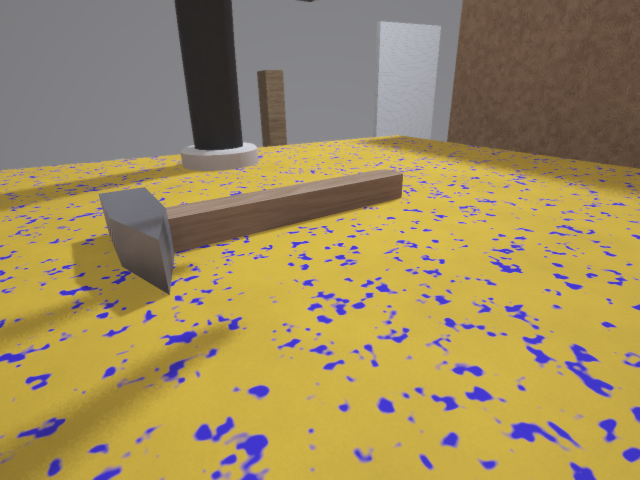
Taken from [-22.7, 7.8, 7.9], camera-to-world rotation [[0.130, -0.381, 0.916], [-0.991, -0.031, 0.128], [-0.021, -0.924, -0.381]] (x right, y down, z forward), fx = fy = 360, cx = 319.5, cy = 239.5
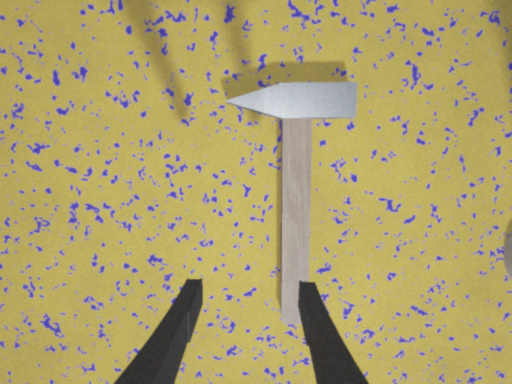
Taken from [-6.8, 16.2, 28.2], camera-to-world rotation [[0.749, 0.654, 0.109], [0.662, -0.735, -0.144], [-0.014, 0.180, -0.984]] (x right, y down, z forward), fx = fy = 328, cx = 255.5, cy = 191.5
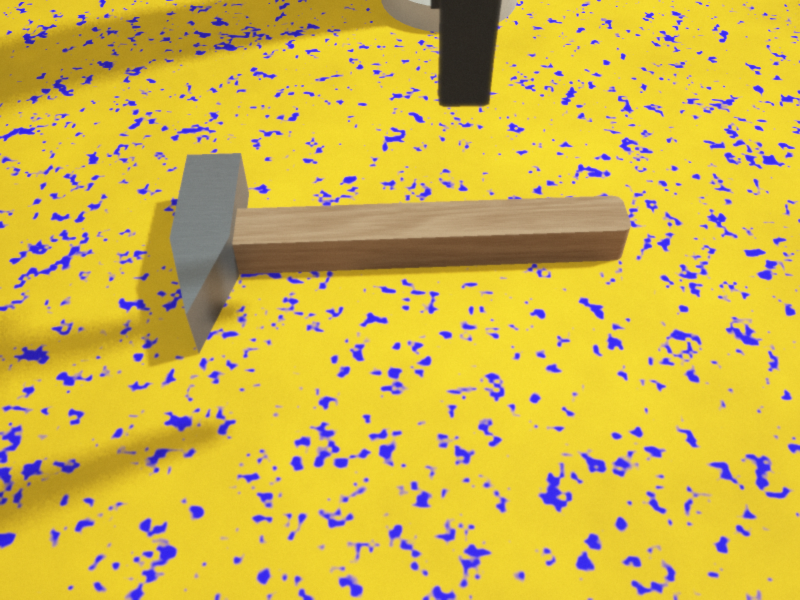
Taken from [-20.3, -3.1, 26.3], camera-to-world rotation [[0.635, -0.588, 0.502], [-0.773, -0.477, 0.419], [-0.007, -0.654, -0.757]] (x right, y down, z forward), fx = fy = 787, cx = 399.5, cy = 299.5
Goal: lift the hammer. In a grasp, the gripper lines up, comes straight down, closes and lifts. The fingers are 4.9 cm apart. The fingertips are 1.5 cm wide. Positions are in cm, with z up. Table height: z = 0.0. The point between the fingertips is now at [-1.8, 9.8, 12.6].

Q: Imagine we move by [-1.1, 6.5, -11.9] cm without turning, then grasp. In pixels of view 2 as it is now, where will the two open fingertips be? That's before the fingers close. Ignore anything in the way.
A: [267, 161] and [325, 162]

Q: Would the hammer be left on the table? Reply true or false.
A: false

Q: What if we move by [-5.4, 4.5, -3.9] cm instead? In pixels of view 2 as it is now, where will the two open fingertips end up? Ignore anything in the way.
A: [193, 149] and [276, 151]

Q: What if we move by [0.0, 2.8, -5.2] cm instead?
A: [244, 223] and [319, 224]

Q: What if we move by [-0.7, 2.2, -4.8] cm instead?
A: [229, 224] and [305, 226]

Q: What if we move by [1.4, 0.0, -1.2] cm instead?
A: [225, 296] and [314, 298]

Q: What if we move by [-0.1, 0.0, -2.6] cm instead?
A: [209, 269] and [292, 271]

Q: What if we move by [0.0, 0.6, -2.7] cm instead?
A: [217, 261] and [300, 263]

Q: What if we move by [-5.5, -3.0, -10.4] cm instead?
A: [150, 214] and [209, 215]
